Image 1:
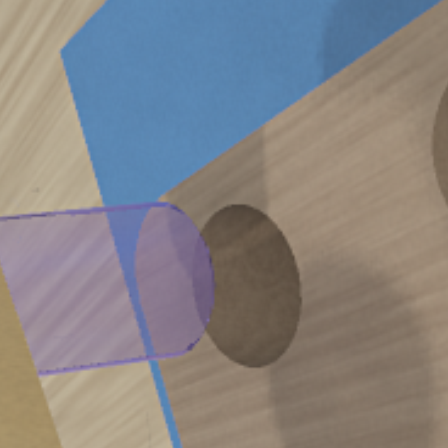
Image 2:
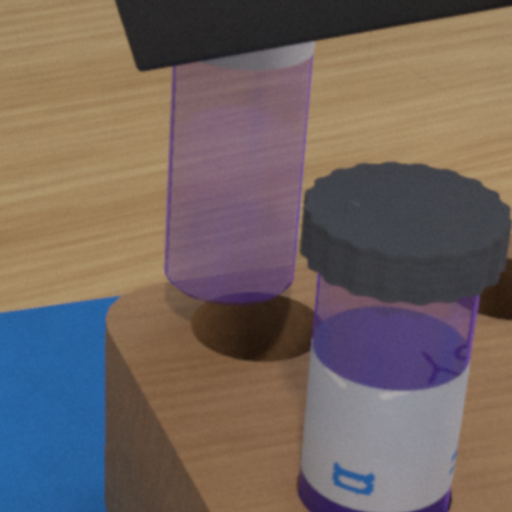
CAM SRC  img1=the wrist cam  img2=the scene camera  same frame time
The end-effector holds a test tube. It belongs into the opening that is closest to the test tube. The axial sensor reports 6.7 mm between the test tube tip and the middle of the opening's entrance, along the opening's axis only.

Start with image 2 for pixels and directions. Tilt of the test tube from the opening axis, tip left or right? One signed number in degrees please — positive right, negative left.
-1
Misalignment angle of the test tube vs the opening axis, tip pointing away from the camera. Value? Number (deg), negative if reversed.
-1
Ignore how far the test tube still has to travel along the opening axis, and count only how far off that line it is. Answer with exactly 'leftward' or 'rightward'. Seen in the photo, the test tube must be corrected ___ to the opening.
rightward
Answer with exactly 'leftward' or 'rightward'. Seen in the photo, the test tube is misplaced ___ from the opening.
leftward
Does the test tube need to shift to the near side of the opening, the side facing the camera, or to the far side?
near
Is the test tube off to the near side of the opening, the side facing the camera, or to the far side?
far
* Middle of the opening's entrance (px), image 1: (243, 286)
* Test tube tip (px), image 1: (169, 278)
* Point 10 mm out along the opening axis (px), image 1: (169, 297)
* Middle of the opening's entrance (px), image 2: (257, 325)
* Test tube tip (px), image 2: (228, 277)
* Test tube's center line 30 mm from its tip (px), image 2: (241, 72)
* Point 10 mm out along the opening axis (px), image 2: (261, 263)
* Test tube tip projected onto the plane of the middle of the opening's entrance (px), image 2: (226, 318)
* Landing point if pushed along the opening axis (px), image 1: (217, 271)
